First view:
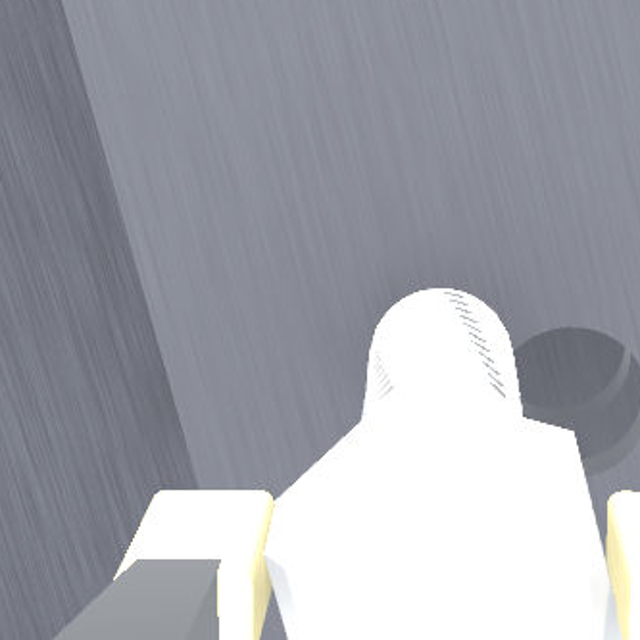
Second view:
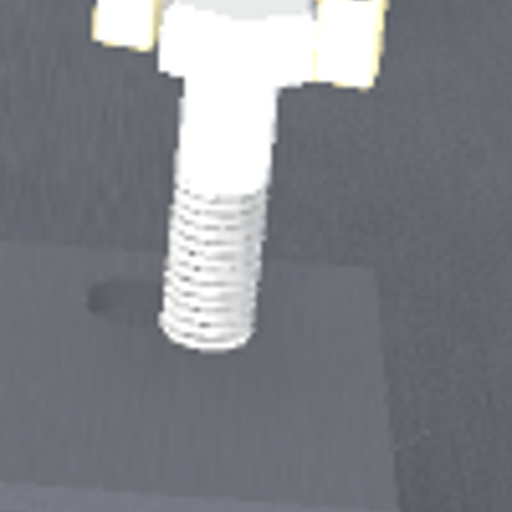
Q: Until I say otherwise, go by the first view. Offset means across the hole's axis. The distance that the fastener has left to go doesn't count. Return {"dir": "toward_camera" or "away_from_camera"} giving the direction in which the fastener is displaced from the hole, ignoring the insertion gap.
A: {"dir": "toward_camera"}

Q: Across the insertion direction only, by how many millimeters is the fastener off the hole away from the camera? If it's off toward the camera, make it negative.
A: -7.5 mm

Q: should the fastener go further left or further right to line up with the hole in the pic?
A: further right

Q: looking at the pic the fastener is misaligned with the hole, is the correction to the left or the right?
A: to the right

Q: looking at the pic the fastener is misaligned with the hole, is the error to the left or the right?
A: to the left

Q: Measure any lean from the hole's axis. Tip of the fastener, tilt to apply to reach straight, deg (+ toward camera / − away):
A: -2°

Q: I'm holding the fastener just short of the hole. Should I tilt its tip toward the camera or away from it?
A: Away from the camera.

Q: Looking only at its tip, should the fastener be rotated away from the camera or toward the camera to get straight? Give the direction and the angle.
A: Away from the camera, 2°
